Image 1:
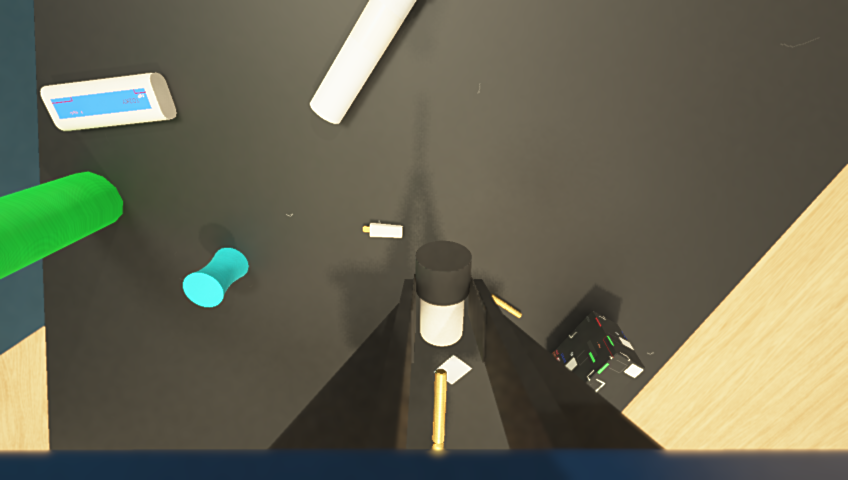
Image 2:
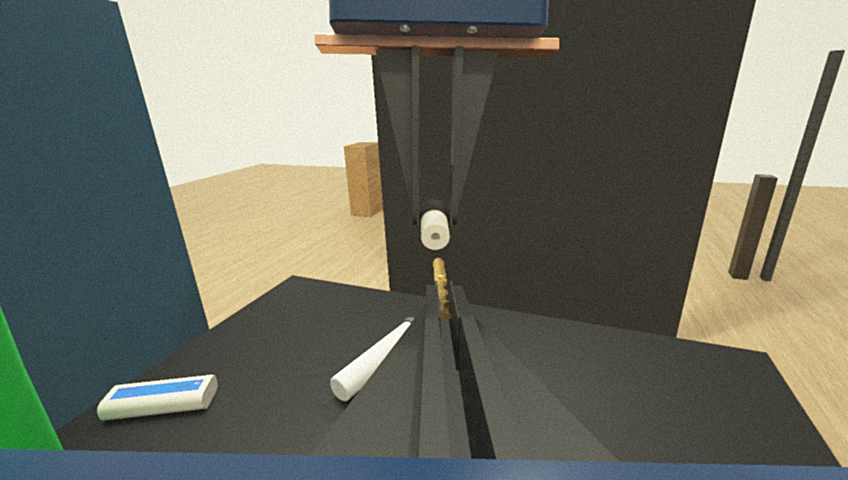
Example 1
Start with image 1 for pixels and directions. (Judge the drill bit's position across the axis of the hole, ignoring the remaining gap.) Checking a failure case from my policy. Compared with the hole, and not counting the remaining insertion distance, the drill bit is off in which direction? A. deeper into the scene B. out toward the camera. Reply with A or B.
A

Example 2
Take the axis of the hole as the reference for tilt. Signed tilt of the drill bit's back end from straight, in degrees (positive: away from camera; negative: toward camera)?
-18°

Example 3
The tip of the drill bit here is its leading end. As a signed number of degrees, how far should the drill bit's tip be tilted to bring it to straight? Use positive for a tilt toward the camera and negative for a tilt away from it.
+18°

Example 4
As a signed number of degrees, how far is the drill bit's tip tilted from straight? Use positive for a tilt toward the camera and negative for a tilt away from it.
-18°
